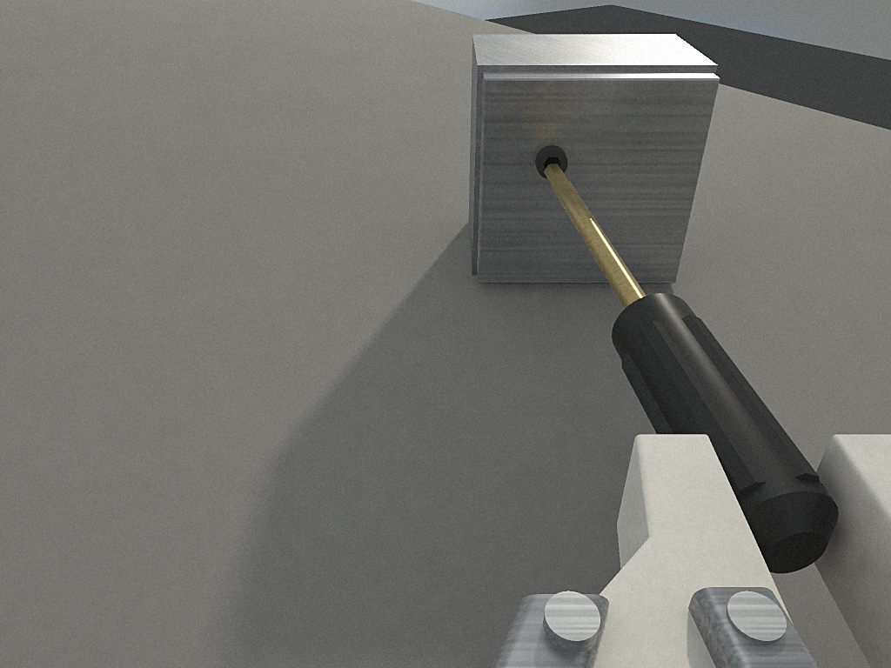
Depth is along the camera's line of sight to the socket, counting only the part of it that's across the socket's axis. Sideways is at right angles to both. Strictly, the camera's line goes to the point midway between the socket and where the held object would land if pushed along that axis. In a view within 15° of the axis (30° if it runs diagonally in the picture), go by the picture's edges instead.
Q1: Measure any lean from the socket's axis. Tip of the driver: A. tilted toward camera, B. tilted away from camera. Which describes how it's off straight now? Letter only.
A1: A
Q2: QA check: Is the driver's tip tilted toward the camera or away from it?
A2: The tip is tilted 4° toward the camera.
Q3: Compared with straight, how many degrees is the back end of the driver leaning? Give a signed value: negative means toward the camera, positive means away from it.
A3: +4°
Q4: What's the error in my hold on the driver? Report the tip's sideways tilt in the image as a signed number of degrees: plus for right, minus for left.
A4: -6°
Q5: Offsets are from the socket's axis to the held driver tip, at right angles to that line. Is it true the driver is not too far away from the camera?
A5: No
